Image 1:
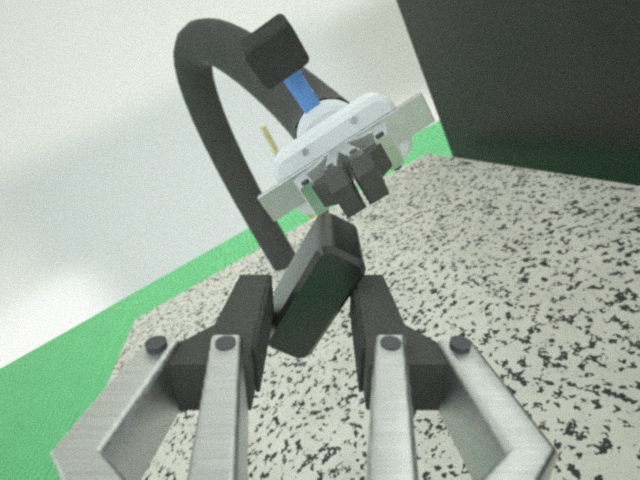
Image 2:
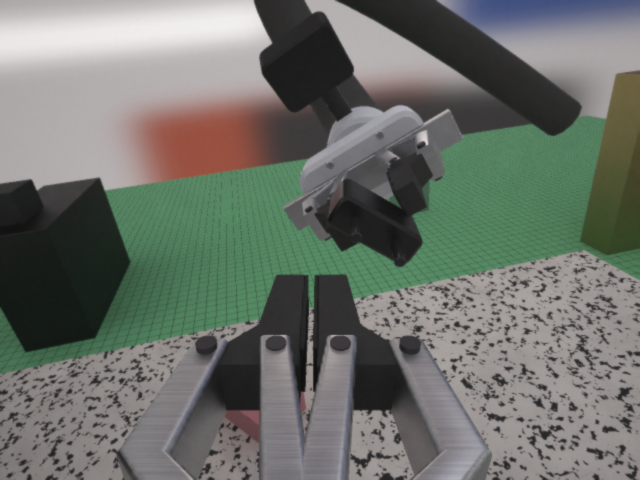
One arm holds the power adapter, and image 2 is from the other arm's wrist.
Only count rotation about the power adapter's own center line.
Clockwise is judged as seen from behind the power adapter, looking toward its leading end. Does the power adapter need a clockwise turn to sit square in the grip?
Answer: no

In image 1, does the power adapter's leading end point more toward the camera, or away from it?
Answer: away

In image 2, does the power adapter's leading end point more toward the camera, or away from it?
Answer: toward

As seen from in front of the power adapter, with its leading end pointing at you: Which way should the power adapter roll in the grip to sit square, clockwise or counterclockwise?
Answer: clockwise

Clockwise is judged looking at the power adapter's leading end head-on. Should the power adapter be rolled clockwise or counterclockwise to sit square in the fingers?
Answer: clockwise
